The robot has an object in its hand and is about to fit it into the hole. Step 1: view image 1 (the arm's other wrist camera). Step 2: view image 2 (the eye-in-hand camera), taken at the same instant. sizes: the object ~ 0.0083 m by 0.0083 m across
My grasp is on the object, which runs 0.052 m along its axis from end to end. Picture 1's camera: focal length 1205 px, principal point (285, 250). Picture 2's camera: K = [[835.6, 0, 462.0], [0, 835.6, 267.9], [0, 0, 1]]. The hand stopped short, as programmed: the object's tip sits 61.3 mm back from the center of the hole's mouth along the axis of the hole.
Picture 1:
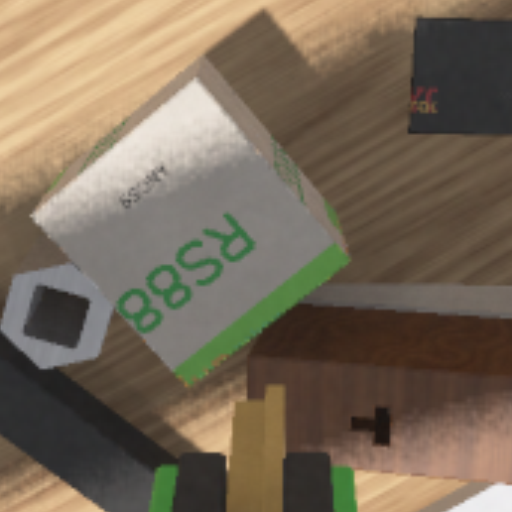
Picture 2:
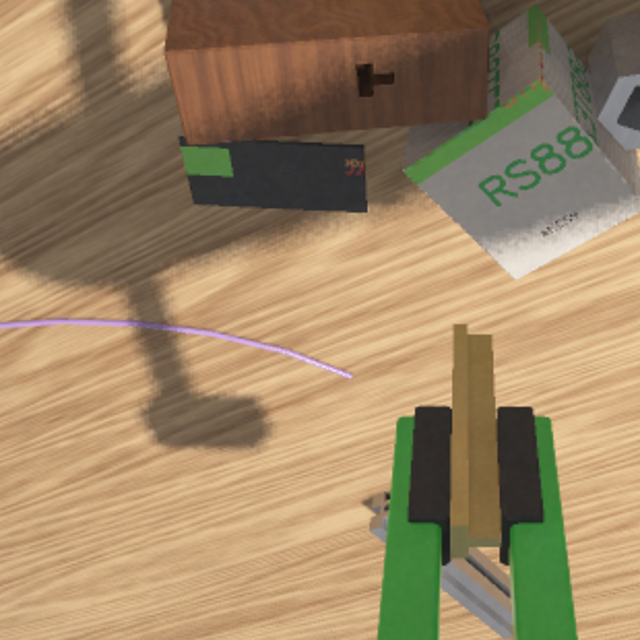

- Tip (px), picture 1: (258, 406)
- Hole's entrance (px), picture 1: (370, 425)
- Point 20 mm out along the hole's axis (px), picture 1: (358, 464)
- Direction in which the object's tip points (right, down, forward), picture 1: [0.00, -0.40, 0.92]
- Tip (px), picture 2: (472, 339)
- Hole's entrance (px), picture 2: (376, 80)
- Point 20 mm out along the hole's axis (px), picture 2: (386, 125)
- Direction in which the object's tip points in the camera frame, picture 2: [0.00, -0.56, 0.83]
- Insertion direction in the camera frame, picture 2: [-0.18, -0.66, 0.72]
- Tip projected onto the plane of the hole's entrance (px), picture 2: (428, 173)
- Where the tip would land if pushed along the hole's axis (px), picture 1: (317, 296)
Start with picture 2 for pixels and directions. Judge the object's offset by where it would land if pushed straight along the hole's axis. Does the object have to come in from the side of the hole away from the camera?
Yes
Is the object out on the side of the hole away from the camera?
Yes
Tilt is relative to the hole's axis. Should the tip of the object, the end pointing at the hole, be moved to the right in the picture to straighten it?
No
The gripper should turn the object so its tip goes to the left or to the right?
So the tip goes to the left.
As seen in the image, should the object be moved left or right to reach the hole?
Left
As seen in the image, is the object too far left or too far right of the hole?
Too far right
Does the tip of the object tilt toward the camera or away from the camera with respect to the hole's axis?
Away
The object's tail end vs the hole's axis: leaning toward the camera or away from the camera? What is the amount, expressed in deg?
Toward, 10°
